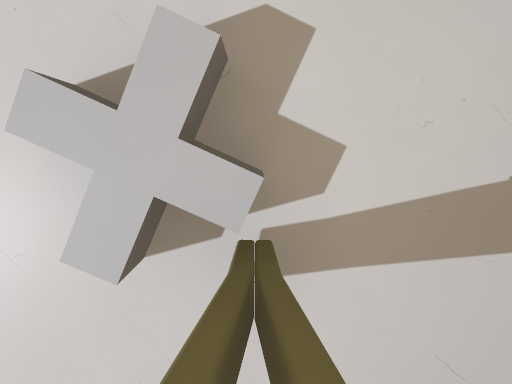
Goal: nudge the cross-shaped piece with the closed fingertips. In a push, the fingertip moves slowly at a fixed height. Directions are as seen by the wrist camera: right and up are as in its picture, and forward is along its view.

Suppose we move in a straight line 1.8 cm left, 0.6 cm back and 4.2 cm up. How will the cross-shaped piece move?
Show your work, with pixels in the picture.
The push goes from (254, 262) to (209, 158).
In the picture, it goes mostly up.
The center of mass is at (149, 153). Projected to the push's height, it's at (156, 152).
The push's line passes right of the center of mass.
Pushing up, right of the center of mass, turns it counterclockwise.
Answer: It slides, and turns counterclockwise by about 30° (seen from above).
